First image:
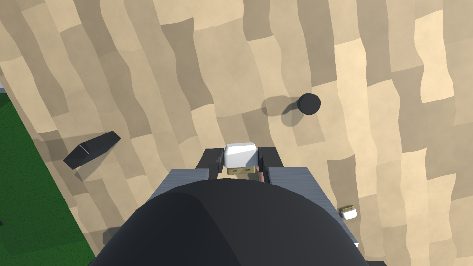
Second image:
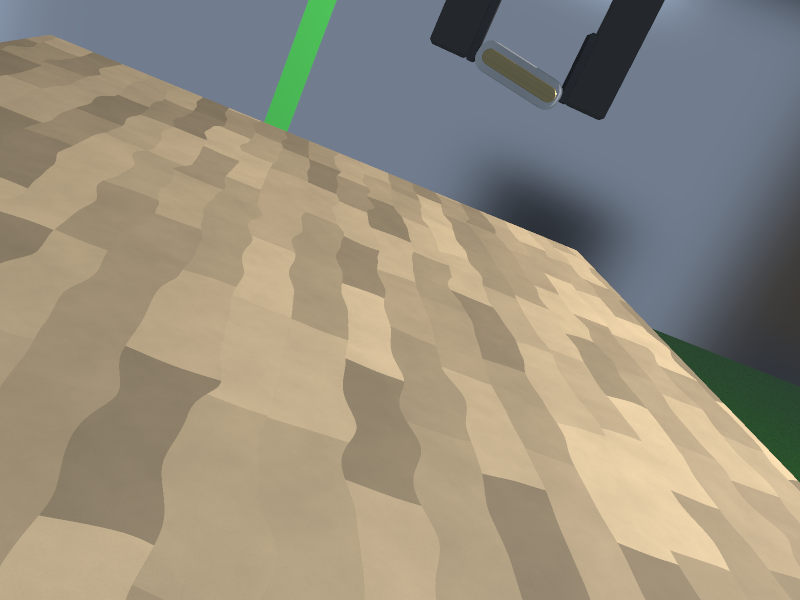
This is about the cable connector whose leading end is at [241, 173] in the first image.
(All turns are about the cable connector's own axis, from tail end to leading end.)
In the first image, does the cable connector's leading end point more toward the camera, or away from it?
Away

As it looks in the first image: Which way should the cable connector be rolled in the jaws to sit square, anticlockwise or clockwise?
Clockwise

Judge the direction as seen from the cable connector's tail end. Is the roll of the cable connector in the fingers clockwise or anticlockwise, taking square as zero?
Anticlockwise

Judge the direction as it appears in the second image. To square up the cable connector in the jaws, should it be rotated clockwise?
No

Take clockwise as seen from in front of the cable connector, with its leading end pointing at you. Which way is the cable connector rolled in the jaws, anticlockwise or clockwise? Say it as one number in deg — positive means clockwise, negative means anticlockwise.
+8
